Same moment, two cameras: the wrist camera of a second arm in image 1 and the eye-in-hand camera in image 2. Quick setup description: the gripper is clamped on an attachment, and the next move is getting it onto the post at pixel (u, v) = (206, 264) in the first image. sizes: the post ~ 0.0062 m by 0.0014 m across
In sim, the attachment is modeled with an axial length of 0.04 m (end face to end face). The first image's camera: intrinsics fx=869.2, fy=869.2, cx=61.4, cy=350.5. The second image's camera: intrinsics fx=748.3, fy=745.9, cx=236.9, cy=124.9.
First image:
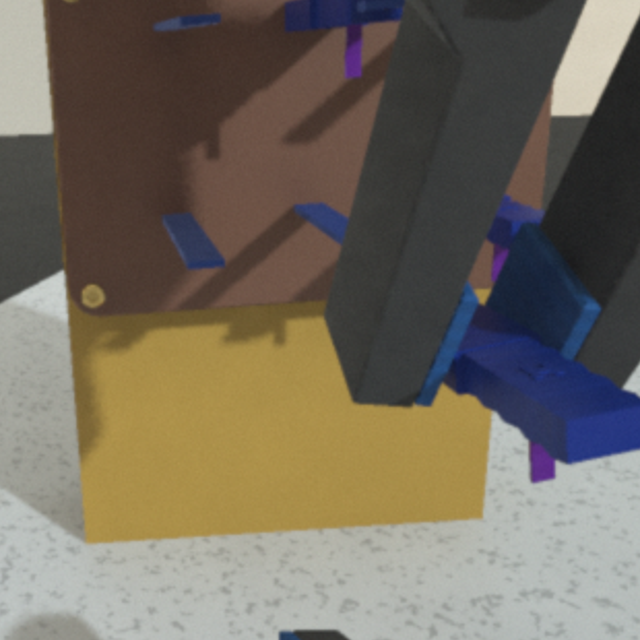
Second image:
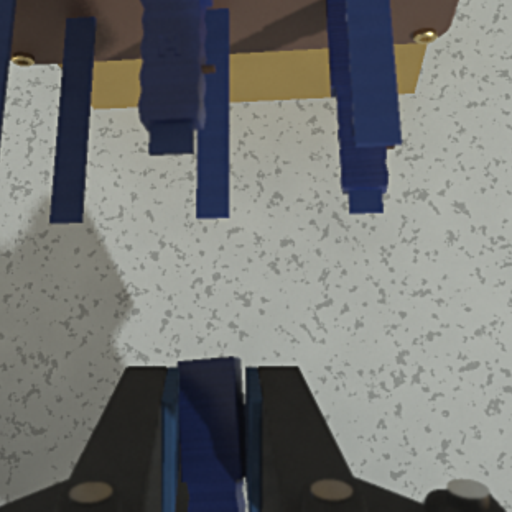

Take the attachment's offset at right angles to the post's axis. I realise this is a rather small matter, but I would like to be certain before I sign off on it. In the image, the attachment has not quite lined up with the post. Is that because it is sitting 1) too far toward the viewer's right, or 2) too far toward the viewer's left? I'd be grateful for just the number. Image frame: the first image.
1
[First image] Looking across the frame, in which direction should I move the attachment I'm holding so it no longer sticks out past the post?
To the left.
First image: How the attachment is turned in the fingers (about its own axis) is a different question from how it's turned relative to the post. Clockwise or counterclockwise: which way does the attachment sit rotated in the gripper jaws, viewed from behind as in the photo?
Counterclockwise
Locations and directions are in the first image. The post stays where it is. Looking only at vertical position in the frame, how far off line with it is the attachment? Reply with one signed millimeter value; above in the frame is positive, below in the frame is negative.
-1.8 mm
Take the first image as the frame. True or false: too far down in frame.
True
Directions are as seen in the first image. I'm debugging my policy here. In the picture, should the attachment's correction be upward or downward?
Upward
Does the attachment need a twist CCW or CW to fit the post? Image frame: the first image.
It needs a 7° twist CW.
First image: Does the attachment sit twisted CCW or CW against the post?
It sits twisted 7° CCW.
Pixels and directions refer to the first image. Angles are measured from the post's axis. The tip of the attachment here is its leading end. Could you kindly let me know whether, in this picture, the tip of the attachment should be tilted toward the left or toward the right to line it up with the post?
The tip should be tilted toward the right.
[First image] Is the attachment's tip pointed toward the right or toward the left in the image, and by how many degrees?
Toward the left, 4°
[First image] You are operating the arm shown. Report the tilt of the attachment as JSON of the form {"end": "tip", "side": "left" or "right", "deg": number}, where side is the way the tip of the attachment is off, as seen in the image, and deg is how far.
{"end": "tip", "side": "left", "deg": 4}
